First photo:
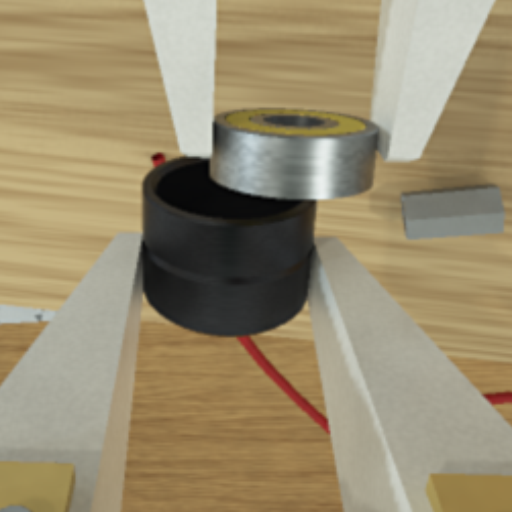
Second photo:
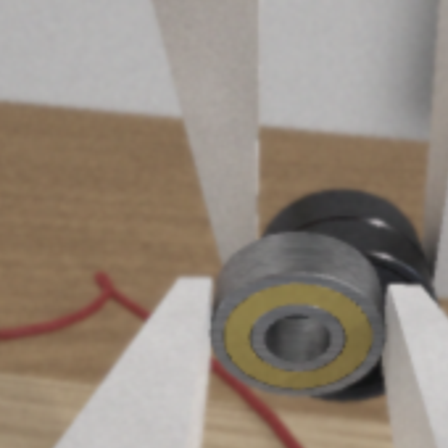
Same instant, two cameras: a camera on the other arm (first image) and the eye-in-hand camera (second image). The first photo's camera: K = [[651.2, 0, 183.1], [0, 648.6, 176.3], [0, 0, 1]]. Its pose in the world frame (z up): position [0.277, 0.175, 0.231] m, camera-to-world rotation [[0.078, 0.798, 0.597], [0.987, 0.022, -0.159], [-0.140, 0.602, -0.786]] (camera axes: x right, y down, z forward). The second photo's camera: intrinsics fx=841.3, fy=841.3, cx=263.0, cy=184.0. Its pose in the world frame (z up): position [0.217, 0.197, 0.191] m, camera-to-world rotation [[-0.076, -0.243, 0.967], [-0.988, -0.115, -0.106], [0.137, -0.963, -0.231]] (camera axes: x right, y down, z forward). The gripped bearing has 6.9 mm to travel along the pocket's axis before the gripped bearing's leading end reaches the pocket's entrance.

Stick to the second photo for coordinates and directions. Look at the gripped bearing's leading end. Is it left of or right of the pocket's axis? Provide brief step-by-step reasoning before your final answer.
Leading end at (297, 296), pocket at (347, 331)
Gap along the axis ≈ 6.9 mm
Pushed straight in, it lands at (296, 273)
Its miss has a component of 46.0 px left
Scale that way ≈ 5.88 px/mm
Offset = 46.0 / 5.88 = 7.8 mm
=> left
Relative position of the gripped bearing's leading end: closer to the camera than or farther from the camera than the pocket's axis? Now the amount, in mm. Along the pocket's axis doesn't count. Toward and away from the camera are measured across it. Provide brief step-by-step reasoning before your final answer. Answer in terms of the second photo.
The second photo: leading end at (297, 296), pocket at (347, 331)
The first photo: leading end at (290, 175), pocket at (229, 183)
Let g be the gap along the axis, d the offset away from the second photo's camera, and s the offset to the right in the second photo
s ≈ -7.8 mm
In the second photo it looks -6.3 mm out along the axis: 0.61 g + 0.79 d + 0.03 s = -6.3
In the first photo it looks 1.7 mm out along the axis: 0.91 g + 0.4 d - 0.07 s = 1.7
Solving: g = 7.0 mm, d = -13.1 mm
=> closer, 13.1 mm
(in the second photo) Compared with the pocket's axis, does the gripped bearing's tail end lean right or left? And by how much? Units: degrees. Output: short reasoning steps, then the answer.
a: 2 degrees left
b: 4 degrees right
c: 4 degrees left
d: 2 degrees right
Leading end at (297, 296)
10 mm back along its center line: (297, 342)
If it were straight, that would be at (298, 335)
The difference has a component of 2.0 px left
At about 6.67 px/mm, that's 2.0 / 6.67 = 0.3 mm
Its tail end leans asin(0.3 / 10) = 2° that way, so its leading end points right
=> a
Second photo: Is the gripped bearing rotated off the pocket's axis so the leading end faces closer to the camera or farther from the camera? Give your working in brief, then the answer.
Leading end at (297, 296)
10 mm back along its center line: (297, 342)
If it were straight, that would be at (298, 335)
The difference has a component of 7.9 px farther from the camera
At about 5.39 px/mm, that's 7.9 / 5.39 = 1.5 mm
Its tail end leans asin(1.5 / 10) = 9° that way, so its leading end points closer to the camera
=> closer
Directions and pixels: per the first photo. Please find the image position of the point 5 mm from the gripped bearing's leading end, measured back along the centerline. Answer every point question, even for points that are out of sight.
(292, 146)
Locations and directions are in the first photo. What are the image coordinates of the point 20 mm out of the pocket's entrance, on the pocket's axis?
(233, 79)
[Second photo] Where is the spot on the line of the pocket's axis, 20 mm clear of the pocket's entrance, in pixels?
(357, 411)
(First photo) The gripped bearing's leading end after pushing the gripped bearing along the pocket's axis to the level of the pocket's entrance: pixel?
(287, 212)
